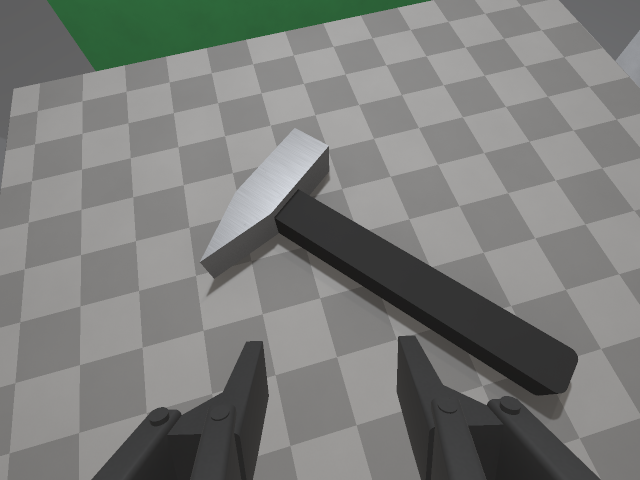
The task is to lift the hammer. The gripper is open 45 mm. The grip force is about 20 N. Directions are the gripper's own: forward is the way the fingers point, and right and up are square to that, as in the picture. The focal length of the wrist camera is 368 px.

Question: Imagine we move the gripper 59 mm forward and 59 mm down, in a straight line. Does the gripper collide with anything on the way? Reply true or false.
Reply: false

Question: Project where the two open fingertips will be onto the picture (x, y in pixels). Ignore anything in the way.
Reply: (291, 387) and (373, 384)

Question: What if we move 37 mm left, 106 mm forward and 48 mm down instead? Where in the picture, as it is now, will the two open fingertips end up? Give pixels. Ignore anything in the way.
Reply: (240, 325) and (308, 322)
